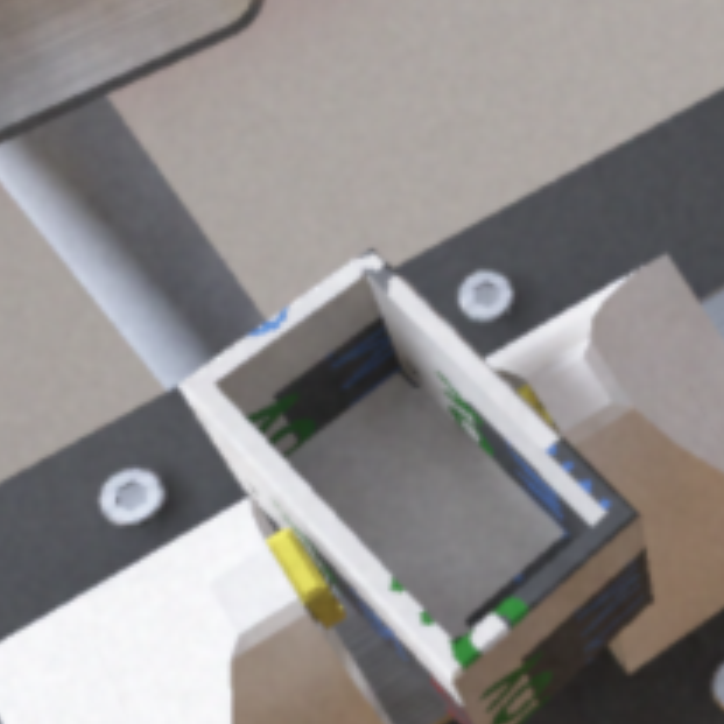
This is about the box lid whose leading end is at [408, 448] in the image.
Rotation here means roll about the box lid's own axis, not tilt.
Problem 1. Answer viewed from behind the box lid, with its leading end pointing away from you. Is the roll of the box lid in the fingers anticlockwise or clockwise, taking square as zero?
Clockwise

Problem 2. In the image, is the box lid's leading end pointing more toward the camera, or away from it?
Toward

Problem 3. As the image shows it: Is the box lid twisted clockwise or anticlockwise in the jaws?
Anticlockwise
